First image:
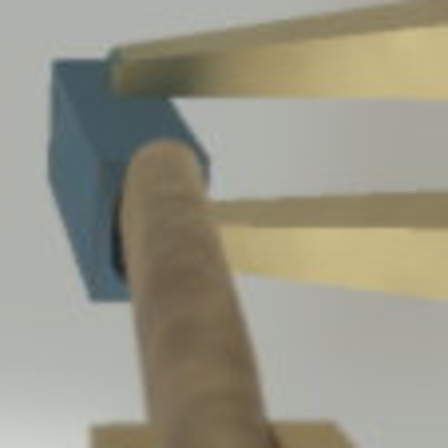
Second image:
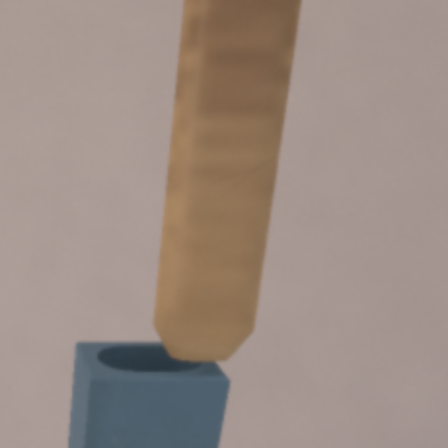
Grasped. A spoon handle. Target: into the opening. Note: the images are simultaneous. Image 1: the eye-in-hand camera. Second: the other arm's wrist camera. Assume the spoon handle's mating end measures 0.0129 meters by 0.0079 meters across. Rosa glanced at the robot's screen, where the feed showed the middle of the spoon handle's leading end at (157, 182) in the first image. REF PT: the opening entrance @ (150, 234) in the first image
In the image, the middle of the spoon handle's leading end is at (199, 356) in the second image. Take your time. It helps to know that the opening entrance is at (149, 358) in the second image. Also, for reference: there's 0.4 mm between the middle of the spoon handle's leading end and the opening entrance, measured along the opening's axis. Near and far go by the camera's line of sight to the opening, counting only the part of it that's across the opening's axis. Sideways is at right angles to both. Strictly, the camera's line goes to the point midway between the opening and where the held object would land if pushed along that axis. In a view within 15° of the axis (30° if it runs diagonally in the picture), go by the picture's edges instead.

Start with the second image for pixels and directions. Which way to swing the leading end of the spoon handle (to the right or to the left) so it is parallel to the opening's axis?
left

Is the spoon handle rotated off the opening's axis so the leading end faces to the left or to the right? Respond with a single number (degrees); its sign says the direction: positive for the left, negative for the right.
-2

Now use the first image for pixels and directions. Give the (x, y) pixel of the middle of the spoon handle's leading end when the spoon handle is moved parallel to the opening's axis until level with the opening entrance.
(156, 181)

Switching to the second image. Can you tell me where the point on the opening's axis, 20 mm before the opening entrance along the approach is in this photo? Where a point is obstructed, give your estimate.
(167, 207)

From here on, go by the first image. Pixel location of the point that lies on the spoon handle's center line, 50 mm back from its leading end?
(200, 386)

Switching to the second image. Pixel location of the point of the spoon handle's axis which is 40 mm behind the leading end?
(239, 21)

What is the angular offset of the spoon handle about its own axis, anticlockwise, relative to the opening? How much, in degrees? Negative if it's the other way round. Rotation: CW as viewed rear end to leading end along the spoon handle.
-7

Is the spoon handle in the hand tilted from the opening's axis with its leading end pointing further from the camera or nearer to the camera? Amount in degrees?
nearer, 6°

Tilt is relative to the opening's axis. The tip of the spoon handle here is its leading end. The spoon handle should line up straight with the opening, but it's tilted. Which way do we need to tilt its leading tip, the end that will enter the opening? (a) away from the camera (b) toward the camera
a

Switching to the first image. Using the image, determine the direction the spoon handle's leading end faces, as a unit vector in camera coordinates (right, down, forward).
[0.10, -0.38, 0.92]

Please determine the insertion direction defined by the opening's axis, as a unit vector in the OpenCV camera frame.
[-0.01, -0.38, 0.92]

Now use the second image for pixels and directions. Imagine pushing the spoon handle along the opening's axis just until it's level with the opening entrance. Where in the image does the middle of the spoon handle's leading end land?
(198, 359)

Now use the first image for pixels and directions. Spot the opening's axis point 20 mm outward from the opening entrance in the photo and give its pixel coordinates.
(185, 306)

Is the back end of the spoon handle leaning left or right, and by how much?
Left, 6°

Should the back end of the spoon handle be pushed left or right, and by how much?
Right, 6°

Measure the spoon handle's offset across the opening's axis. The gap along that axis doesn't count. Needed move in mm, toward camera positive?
-5.6 mm
